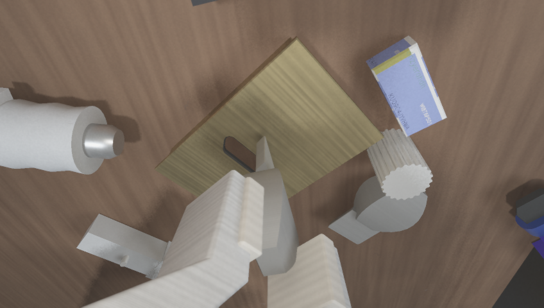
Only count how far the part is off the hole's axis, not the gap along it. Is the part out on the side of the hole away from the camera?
No
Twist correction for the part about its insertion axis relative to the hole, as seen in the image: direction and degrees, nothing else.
counterclockwise 30°
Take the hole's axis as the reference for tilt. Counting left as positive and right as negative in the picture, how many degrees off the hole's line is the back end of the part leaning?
-2°
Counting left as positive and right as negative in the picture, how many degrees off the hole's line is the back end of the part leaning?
-2°
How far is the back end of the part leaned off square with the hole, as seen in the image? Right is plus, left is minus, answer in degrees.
2°
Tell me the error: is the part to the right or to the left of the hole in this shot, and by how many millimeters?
To the right, 7.2 millimeters
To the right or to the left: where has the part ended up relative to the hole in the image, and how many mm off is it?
To the right, 7.2 mm
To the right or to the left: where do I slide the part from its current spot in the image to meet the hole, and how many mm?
To the left, 7.2 mm
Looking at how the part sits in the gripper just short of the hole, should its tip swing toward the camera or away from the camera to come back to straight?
Its tip should swing 2° toward the camera.
